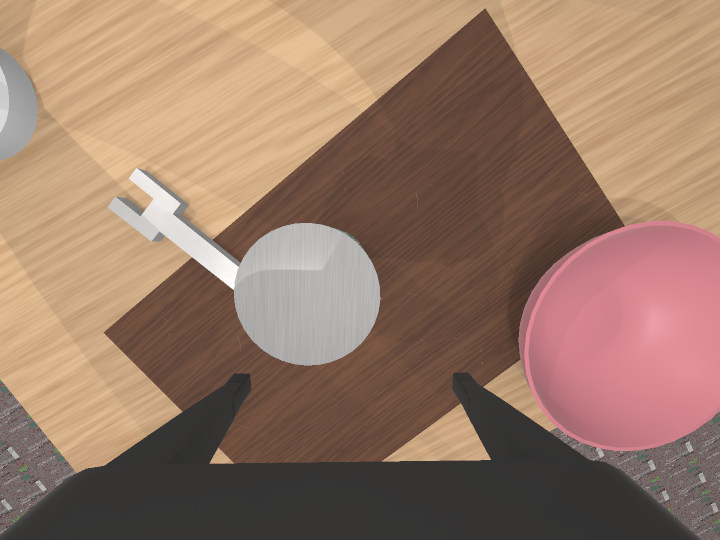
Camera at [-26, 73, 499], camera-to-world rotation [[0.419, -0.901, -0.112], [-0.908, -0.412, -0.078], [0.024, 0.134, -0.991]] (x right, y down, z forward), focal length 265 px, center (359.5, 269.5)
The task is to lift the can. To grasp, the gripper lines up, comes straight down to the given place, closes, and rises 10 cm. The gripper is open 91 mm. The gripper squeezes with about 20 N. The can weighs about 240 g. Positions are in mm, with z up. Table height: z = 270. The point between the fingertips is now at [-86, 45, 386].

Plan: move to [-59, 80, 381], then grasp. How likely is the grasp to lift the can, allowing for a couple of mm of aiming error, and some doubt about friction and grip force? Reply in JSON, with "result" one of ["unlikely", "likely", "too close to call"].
{"result": "likely"}

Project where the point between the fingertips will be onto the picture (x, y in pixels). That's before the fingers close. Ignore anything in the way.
[309, 293]

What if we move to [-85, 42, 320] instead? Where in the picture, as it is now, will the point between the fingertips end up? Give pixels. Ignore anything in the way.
[357, 330]

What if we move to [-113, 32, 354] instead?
[355, 399]

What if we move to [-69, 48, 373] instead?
[361, 334]

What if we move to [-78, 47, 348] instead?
[356, 332]
